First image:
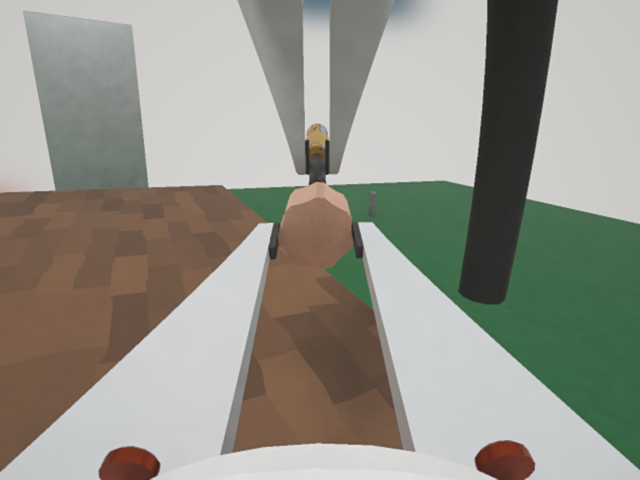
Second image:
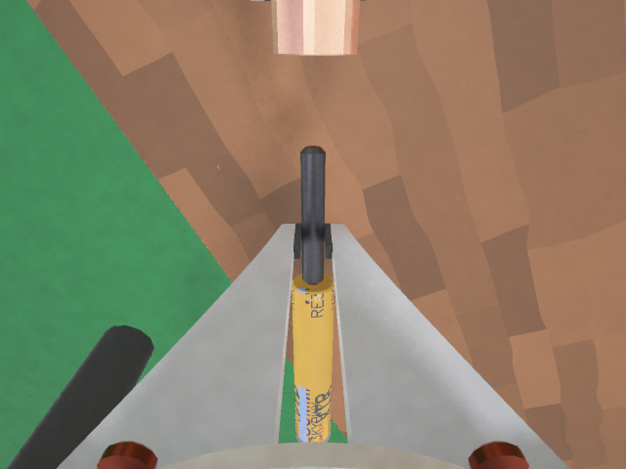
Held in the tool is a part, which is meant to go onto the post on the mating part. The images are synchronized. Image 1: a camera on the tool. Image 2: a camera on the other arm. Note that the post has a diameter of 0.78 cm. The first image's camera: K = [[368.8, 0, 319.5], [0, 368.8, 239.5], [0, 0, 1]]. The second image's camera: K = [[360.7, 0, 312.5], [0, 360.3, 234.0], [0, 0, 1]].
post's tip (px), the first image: (317, 185)
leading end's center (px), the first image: (316, 214)
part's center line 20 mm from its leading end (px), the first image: (316, 232)
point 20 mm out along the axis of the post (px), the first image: (317, 200)
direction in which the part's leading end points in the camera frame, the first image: [0.00, -0.36, 0.93]
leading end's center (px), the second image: (314, 54)
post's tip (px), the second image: (312, 147)
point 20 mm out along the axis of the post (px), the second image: (312, 75)
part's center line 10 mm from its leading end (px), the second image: (314, 13)
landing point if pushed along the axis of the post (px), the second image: (313, 145)
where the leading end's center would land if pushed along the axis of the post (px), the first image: (316, 192)

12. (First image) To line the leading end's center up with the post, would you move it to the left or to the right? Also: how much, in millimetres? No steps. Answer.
right, 0.3 mm

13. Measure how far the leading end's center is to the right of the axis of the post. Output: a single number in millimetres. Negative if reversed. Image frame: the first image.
-0.3

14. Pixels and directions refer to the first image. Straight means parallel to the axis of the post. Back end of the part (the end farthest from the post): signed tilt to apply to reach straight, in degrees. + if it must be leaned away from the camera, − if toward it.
4°

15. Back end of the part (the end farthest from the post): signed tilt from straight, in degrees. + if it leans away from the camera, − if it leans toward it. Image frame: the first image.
-4°

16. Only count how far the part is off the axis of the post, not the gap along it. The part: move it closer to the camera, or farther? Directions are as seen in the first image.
Closer
